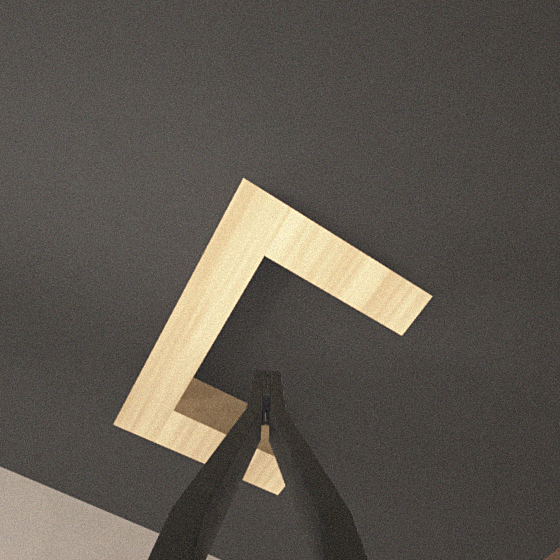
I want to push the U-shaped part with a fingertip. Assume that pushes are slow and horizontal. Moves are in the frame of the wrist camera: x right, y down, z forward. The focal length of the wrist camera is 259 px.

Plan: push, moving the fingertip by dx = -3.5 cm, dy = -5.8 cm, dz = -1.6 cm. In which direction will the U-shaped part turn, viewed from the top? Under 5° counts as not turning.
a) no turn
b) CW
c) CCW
a
